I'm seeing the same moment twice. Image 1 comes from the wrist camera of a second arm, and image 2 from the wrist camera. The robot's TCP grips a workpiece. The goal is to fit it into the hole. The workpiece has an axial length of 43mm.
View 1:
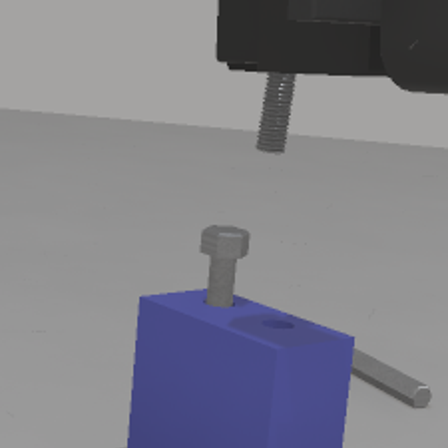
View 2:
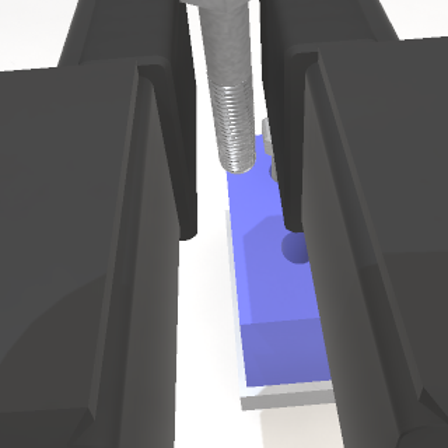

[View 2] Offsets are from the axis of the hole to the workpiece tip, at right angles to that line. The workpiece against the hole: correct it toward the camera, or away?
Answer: away

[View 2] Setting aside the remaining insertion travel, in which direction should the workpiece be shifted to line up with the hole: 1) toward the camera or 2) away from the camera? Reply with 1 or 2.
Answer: 2

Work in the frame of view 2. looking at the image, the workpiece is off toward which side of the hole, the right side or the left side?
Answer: the left side

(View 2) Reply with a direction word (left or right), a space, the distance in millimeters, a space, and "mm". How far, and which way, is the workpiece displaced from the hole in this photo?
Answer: left 11 mm

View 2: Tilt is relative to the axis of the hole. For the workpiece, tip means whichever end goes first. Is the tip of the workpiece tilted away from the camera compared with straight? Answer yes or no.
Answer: yes
